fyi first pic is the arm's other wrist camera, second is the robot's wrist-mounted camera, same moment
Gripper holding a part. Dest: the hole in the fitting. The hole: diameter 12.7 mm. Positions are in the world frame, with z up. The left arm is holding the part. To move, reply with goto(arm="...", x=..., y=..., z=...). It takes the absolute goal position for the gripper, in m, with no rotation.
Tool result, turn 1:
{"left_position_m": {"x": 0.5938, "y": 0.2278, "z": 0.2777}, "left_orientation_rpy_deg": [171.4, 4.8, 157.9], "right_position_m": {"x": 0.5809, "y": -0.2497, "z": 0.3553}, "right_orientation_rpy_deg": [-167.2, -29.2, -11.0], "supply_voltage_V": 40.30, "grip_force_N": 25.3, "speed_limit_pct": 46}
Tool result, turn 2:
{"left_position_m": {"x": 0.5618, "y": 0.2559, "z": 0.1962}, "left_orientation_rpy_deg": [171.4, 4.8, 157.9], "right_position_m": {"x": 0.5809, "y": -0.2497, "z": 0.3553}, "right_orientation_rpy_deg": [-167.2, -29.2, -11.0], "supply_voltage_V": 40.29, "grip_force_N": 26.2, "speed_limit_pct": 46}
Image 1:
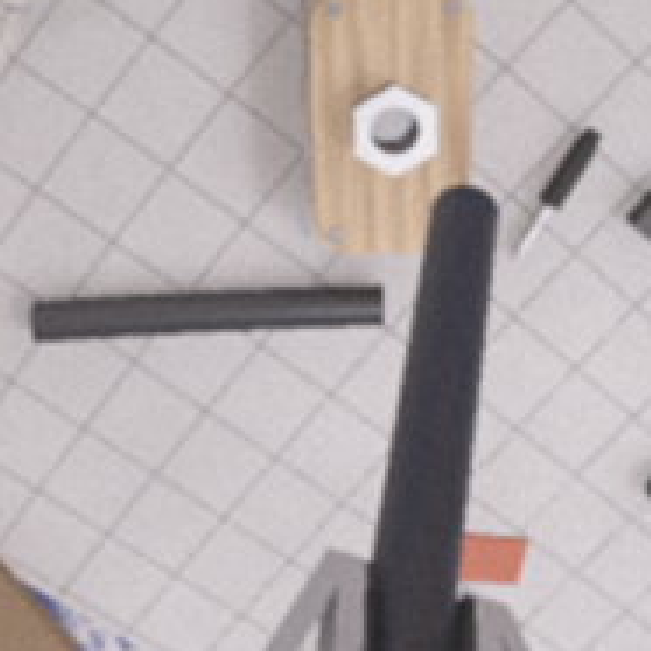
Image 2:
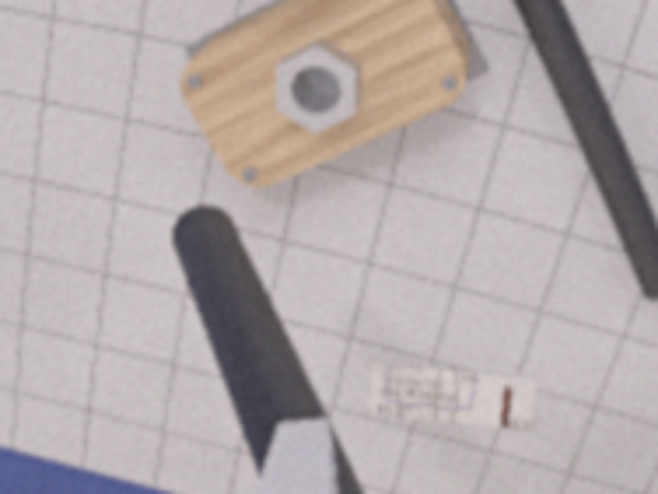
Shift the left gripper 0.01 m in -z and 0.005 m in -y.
goto(arm="left", x=0.5618, y=0.2509, z=0.1862)
